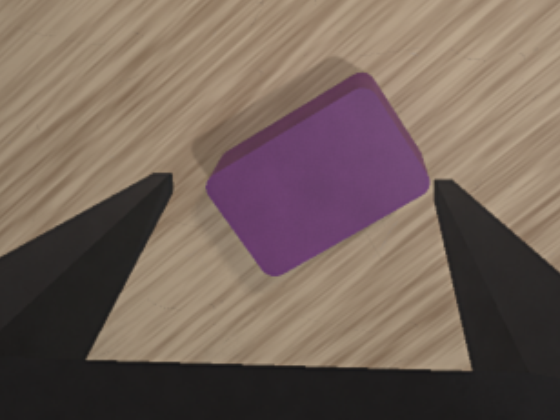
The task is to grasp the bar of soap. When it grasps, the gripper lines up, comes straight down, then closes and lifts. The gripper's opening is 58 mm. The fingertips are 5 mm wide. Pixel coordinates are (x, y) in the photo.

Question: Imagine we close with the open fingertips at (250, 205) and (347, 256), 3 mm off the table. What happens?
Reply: A finger hits the bar of soap on the way in.
